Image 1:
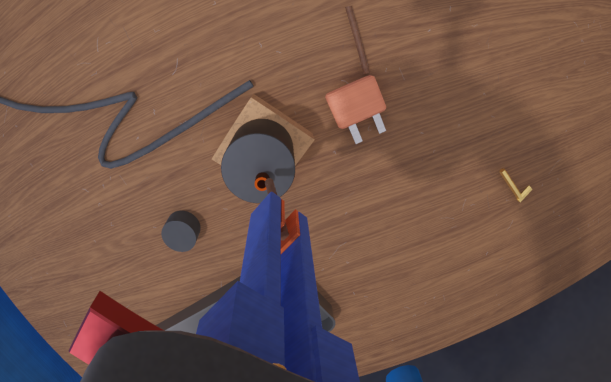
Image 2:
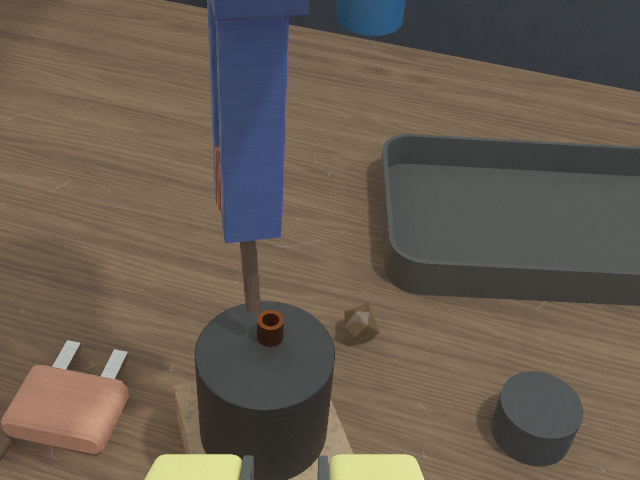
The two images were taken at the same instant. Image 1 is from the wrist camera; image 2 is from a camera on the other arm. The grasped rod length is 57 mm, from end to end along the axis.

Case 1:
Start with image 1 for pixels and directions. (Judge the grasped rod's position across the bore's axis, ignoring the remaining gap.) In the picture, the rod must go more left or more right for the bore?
More left
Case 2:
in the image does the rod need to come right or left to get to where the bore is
left
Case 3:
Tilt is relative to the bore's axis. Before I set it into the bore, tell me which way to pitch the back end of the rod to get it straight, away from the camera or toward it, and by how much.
Toward the camera by 3°
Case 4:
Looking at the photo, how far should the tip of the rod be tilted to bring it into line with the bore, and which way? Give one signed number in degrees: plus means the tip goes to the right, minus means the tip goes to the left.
9°
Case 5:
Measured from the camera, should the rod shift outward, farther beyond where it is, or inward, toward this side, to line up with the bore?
Outward
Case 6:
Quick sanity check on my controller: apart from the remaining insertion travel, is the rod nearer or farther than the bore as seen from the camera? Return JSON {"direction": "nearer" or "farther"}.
{"direction": "nearer"}
